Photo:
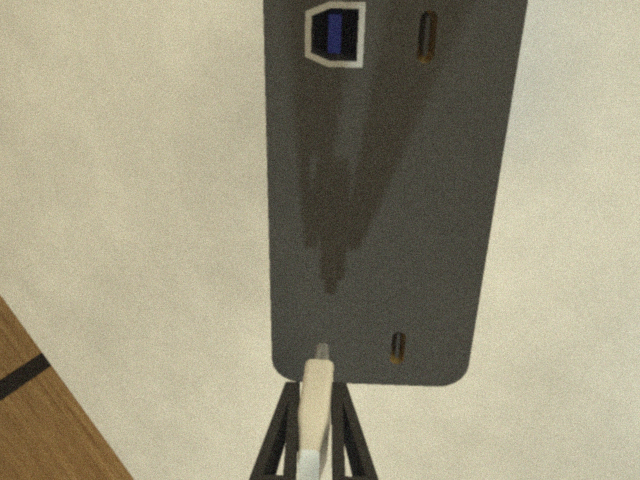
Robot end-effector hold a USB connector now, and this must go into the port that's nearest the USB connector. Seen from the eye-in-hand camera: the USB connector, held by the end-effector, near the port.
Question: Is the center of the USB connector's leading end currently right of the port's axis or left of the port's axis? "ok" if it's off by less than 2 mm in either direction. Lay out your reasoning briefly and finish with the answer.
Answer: Leading end at [322, 358], port at [398, 348]
Gap along the axis ≈ 12.8 mm
Pushed straight in, it lands at [324, 320]
Its miss has a component of 72.4 px left
Scale that way ≈ 4.6 px/mm
Offset = 72.4 / 4.6 = 15.7 mm
=> Left

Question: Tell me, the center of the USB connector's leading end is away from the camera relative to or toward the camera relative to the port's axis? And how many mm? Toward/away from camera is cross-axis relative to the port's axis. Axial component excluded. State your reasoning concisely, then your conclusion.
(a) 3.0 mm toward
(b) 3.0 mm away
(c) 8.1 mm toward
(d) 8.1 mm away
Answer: Leading end at [322, 358], port at [398, 348]
Gap along the axis ≈ 12.8 mm
Pushed straight in, it lands at [324, 320]
Its miss has a component of 30.4 px toward the camera
Scale that way ≈ 3.74 px/mm
Offset = 30.4 / 3.74 = 8.1 mm
=> c

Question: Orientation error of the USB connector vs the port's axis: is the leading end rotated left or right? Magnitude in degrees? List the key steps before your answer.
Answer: Leading end at [322, 358]
20 mm back along its center line: [312, 437]
If it were straight, that would be at [319, 433]
The difference has a component of 7.0 px left
At about 5.88 px/mm, that's 7.0 / 5.88 = 1.2 mm
Its back end leans asin(1.2 / 20) = 3° that way, so its leading end points right
=> Right, 3°
